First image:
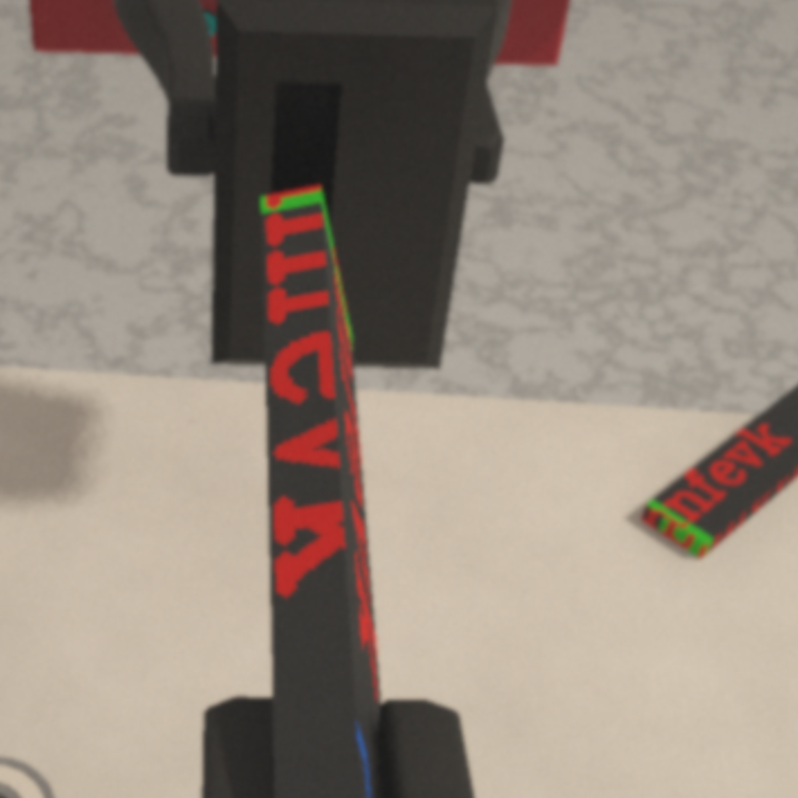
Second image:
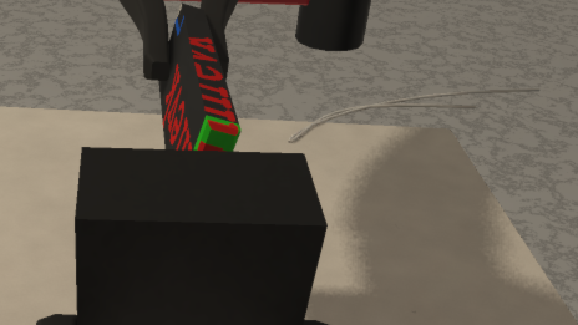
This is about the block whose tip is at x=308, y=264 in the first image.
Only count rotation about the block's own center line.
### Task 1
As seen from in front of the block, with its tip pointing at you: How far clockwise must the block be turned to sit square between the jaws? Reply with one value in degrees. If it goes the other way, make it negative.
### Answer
-14

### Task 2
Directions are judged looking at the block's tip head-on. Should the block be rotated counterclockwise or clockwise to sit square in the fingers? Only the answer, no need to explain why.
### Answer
Counterclockwise

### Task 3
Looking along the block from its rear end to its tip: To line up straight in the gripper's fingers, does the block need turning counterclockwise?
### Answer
No

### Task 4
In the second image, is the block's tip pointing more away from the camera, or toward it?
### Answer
Toward
